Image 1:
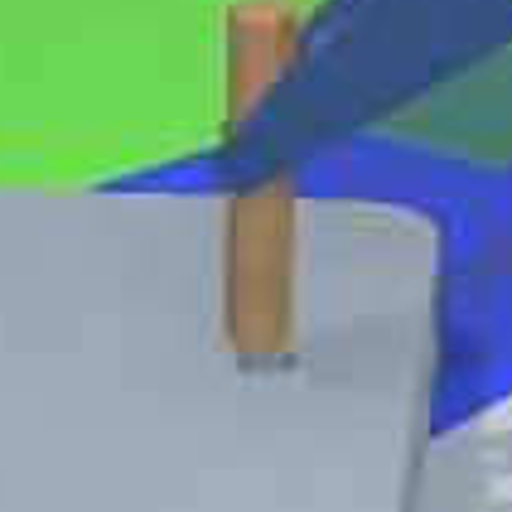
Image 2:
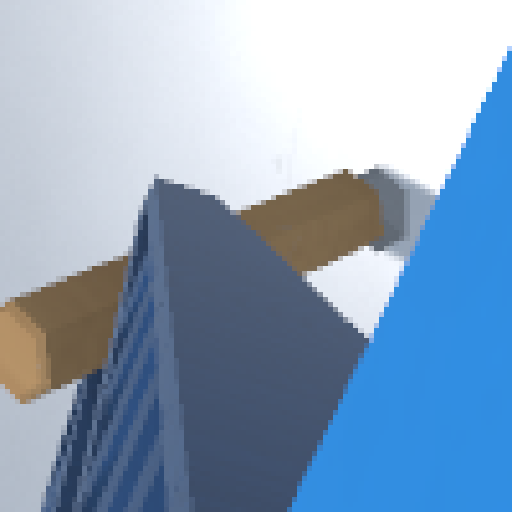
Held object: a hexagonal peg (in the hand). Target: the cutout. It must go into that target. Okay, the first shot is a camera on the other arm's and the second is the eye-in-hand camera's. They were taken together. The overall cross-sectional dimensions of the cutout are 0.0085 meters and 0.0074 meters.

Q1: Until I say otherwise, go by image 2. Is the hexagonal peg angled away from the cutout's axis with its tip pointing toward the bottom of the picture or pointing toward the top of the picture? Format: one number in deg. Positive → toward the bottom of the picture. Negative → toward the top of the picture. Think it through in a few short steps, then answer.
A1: Tip at [354, 209]
30 mm back along its center line: [139, 300]
If it were straight, that would be at [141, 261]
The difference has a component of 36.9 px toward the bottom of the picture
At about 12.53 px/mm, that's 36.9 / 12.53 = 2.9 mm
Its tail end leans asin(2.9 / 30) = 6° that way, so its tip points toward the top of the picture
=> -6
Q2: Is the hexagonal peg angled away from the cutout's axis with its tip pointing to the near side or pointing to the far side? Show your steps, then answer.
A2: If it were straight, the hexagonal peg would be seen about 37° from end-on
It's seen about 40° from end-on
Its tail end leans 40 - 37 = 3° to the far side, so its tip points to the near side
=> Near side
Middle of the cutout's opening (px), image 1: [264, 361]
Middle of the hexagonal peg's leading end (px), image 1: [258, 340]
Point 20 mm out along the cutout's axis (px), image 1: [261, 209]
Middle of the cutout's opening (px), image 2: [376, 209]
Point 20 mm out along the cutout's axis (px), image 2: [246, 242]
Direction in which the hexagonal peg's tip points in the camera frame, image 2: [0.69, -0.10, 0.72]
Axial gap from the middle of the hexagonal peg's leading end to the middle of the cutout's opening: 2.8 mm
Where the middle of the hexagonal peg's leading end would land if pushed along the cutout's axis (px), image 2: [371, 204]
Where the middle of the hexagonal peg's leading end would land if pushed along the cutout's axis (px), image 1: [258, 360]
